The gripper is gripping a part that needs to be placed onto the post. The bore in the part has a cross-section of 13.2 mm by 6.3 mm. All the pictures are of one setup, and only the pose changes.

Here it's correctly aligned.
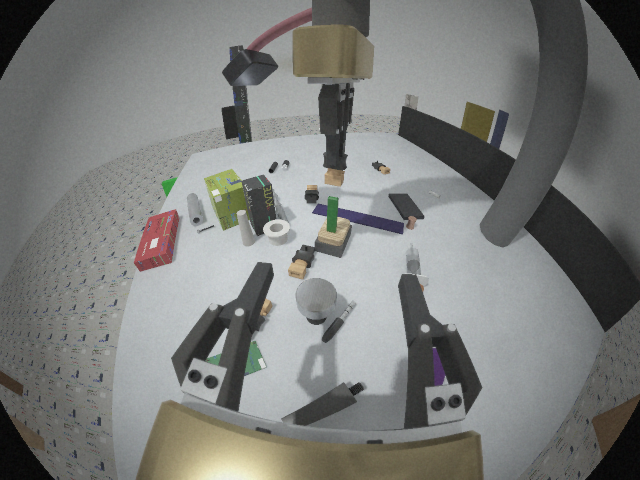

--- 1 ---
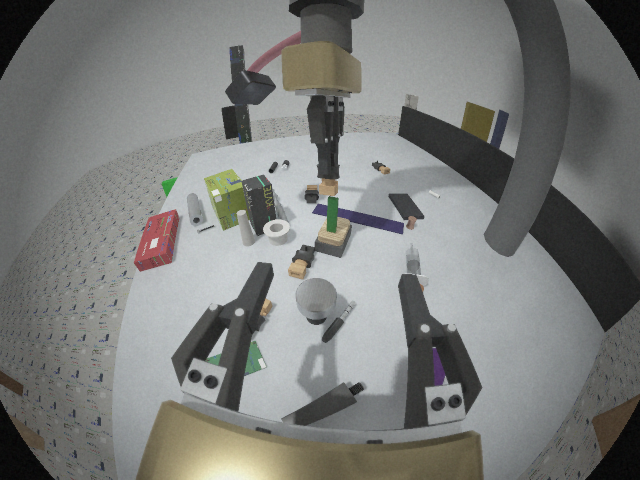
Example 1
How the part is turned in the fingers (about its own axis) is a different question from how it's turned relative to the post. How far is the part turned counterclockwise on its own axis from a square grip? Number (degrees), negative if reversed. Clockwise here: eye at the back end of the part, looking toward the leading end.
0

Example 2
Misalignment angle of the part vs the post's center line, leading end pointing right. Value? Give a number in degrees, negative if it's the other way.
3

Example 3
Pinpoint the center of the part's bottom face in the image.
[328, 193]

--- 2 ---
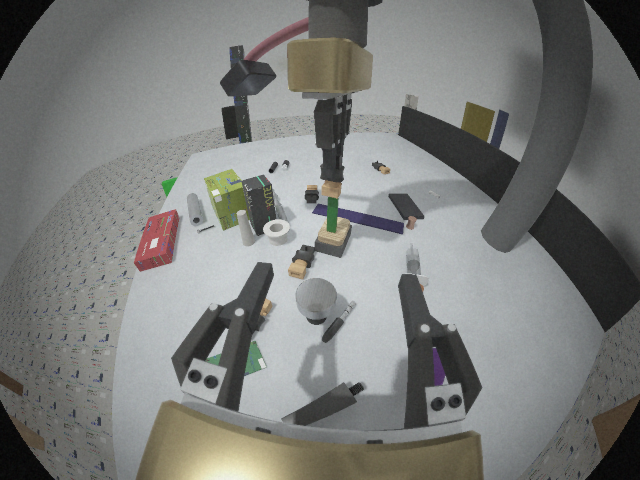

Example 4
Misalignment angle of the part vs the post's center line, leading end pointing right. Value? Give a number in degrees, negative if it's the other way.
0

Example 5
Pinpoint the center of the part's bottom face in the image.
[331, 194]

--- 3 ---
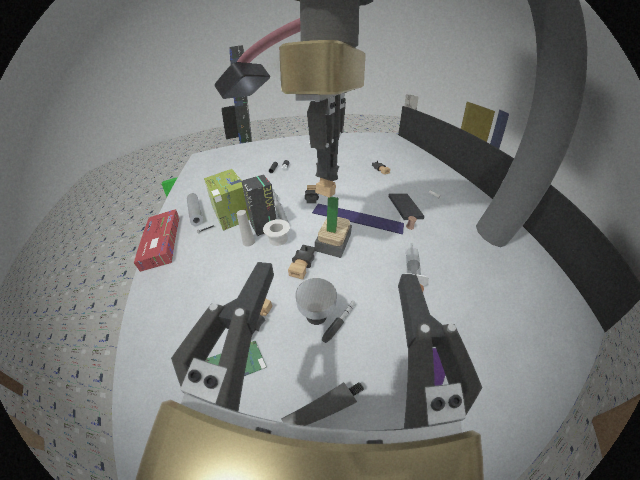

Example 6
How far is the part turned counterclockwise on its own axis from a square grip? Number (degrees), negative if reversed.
-14

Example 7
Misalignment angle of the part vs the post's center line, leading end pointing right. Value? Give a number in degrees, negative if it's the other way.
-3

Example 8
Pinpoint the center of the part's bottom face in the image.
[325, 193]

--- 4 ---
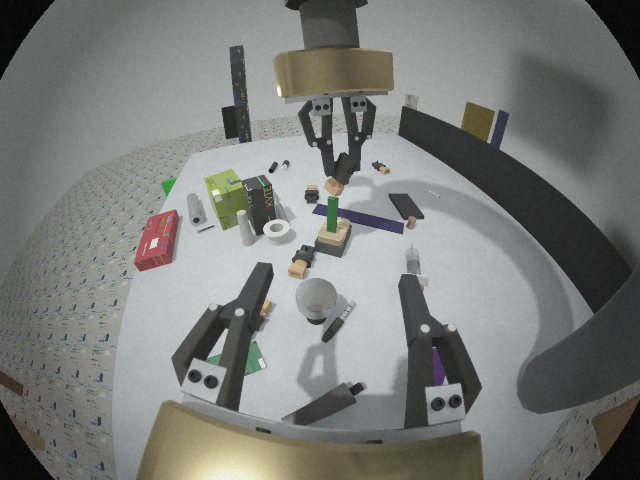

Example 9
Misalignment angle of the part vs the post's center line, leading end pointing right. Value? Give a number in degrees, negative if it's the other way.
-18

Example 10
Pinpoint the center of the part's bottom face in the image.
[332, 191]
